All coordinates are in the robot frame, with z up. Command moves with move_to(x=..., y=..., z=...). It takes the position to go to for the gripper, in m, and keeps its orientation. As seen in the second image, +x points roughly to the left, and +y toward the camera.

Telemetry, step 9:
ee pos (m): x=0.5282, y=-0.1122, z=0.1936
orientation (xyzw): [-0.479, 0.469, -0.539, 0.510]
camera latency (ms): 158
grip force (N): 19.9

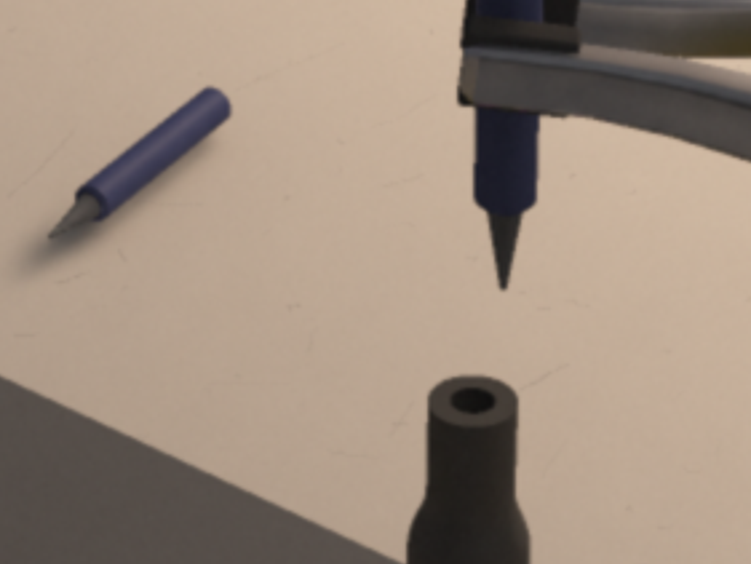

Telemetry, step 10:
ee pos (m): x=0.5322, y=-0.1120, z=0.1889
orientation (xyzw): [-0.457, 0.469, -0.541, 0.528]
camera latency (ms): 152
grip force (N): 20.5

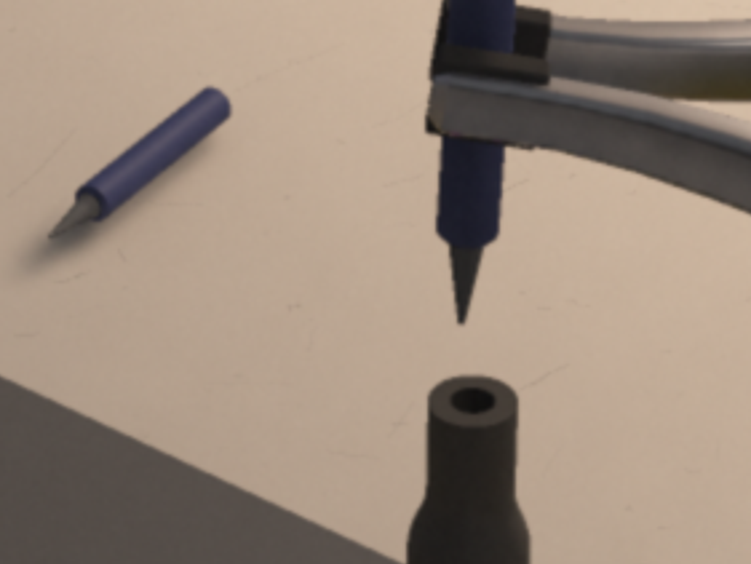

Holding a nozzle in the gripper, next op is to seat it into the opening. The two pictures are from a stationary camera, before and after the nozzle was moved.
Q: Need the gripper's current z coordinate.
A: 0.1889 m
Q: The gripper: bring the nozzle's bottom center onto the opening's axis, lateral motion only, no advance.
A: move_to(x=0.5302, y=-0.1118, z=0.1889)
